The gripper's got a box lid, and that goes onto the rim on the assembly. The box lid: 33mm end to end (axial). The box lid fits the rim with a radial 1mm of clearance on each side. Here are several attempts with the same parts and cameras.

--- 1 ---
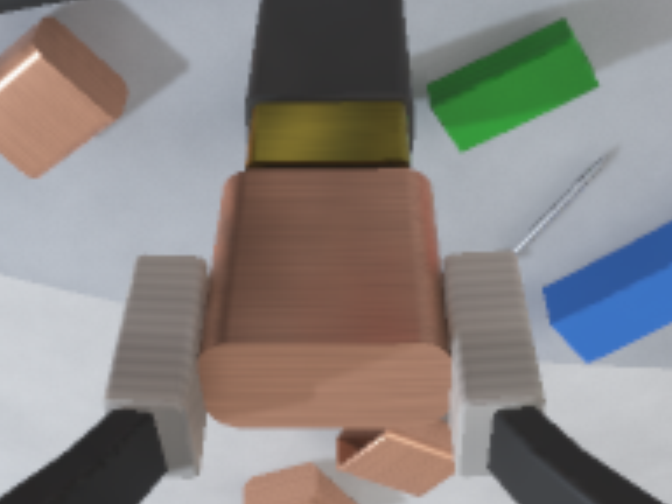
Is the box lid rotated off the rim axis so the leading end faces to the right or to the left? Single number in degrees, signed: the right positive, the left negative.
0

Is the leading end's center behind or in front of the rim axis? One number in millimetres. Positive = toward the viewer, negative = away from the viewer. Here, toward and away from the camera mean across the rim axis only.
0.0

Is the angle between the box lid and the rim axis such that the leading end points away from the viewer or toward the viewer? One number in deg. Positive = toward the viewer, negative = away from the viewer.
0

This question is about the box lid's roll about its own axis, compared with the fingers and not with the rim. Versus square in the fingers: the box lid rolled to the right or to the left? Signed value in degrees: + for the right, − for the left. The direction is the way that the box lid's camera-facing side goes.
0

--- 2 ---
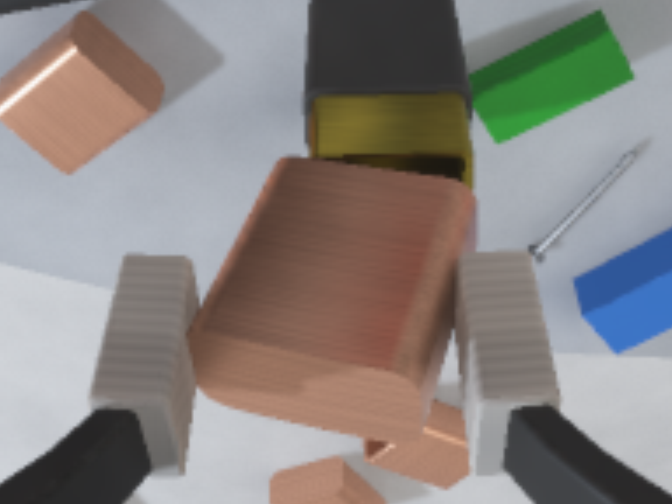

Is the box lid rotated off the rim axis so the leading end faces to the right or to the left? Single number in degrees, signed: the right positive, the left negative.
17

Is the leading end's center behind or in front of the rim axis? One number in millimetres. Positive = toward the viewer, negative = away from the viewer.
1.0

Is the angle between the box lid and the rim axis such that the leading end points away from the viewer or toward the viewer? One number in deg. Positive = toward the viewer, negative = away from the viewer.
4

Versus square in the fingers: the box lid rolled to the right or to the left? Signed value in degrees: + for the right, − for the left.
-3

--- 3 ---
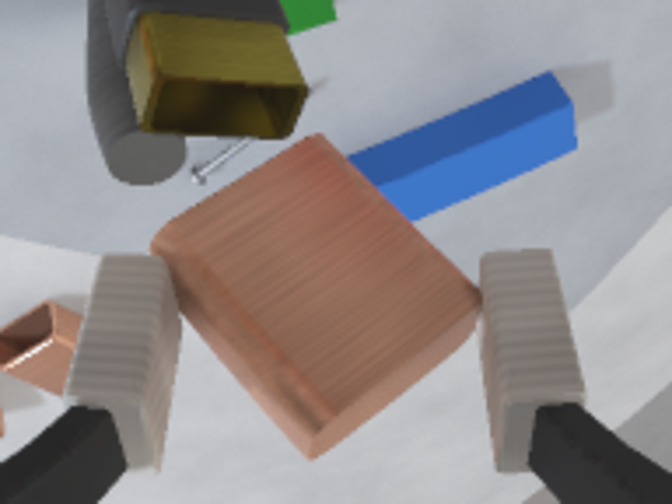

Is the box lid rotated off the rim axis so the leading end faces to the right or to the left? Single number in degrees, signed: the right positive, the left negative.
-21

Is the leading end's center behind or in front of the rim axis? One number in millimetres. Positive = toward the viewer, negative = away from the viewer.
-2.5

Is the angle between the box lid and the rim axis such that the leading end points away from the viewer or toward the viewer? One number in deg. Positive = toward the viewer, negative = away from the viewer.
15

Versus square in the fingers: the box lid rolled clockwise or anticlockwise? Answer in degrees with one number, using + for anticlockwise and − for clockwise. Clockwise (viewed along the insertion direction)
-9

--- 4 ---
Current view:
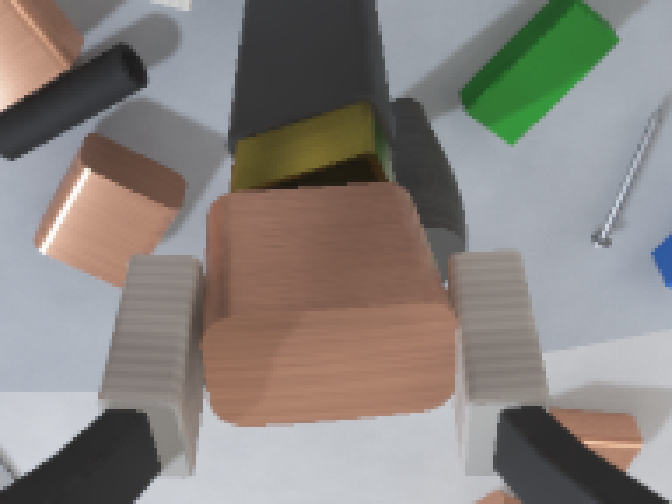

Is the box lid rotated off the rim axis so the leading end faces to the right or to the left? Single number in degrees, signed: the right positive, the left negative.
-4

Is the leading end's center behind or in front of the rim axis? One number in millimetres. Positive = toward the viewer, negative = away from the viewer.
0.3

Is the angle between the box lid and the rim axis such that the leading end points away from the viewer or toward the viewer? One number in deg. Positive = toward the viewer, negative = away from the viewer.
-9

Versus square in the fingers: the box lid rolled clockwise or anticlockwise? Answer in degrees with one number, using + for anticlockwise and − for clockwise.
1

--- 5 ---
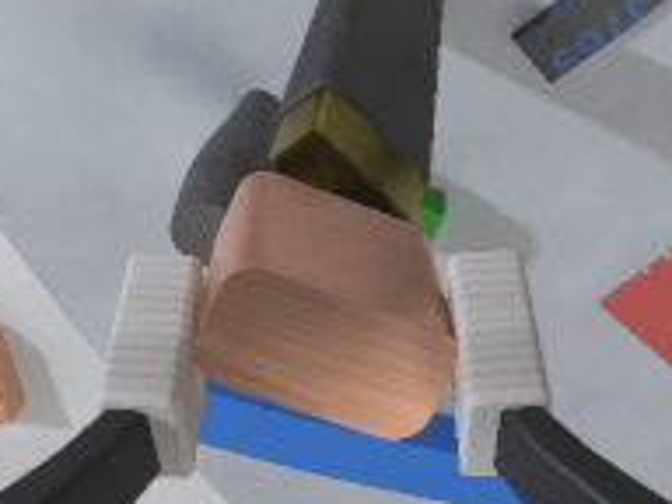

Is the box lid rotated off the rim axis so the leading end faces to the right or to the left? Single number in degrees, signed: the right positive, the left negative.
-6

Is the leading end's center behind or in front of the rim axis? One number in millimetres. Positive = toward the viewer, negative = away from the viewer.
-1.8

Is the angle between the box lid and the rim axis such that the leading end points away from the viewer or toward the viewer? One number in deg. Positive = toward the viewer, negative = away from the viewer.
-13

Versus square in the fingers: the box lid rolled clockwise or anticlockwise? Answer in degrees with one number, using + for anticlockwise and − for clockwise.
-24

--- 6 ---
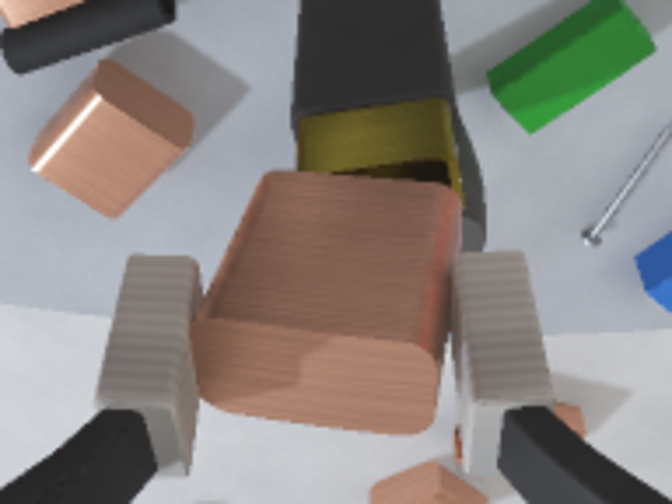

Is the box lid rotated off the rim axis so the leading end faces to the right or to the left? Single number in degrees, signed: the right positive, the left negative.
11

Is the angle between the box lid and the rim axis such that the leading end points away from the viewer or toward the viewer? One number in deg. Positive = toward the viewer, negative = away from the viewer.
-5

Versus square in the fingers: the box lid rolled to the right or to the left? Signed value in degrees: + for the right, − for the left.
0

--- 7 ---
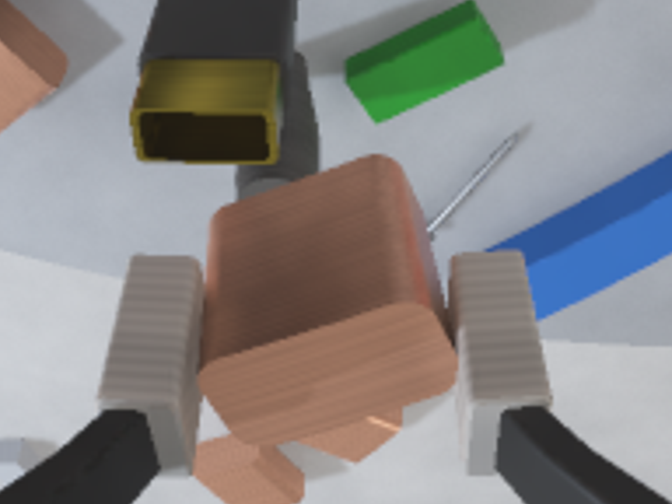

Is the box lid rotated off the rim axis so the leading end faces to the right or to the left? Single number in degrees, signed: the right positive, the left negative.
-3

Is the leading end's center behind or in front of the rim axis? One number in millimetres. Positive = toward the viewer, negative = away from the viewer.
4.9

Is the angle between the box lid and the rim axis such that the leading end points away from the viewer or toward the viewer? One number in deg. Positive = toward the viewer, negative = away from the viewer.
-7

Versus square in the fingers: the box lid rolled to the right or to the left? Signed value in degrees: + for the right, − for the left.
-21

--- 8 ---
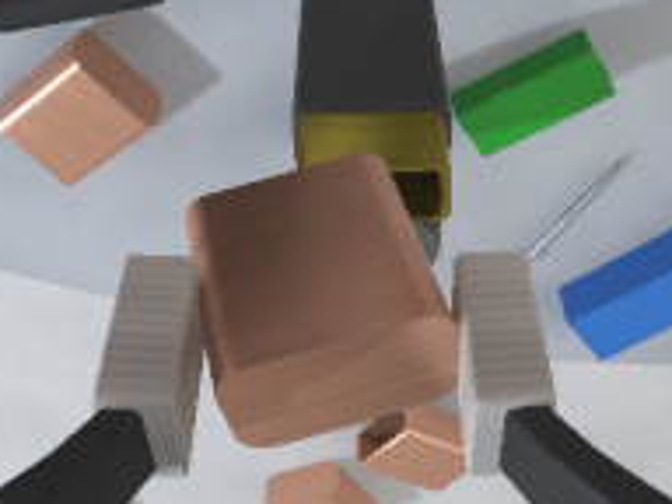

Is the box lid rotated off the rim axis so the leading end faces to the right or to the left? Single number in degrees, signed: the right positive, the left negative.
-13

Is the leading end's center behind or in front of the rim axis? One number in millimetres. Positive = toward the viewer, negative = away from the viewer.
7.3

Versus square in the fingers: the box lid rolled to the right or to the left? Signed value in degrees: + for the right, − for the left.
-10
